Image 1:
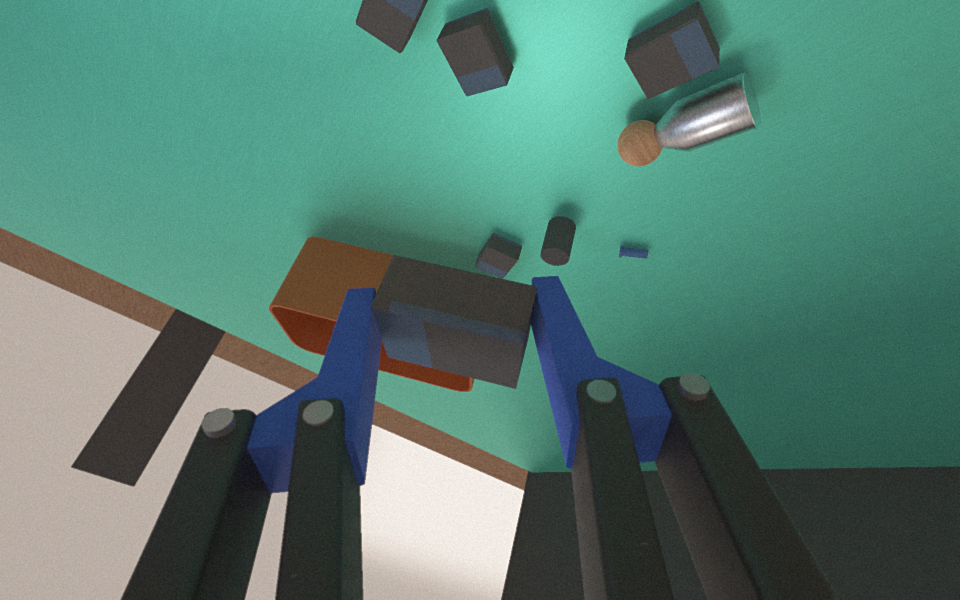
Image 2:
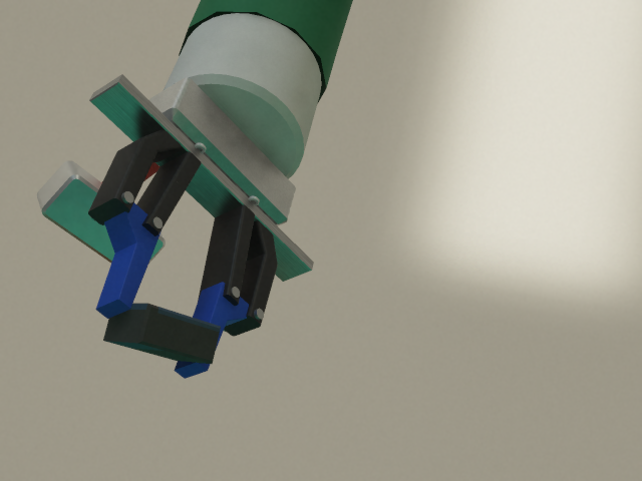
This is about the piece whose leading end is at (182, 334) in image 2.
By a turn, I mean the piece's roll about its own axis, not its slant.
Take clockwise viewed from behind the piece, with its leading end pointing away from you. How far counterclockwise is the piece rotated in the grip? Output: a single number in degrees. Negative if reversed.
-20
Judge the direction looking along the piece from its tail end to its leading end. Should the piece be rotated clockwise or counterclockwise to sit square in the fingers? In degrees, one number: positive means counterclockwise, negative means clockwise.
+20
